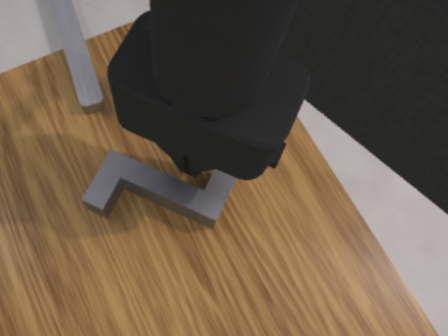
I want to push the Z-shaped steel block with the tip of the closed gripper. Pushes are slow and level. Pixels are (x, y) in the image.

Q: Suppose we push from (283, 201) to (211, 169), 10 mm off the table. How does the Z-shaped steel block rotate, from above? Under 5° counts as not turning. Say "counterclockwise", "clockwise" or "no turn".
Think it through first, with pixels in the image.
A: In the image, it goes mostly left.
The center of mass is at (162, 189).
The push's line passes above the center of mass.
Pushing left, above the center of mass, turns it counterclockwise.
Answer: counterclockwise
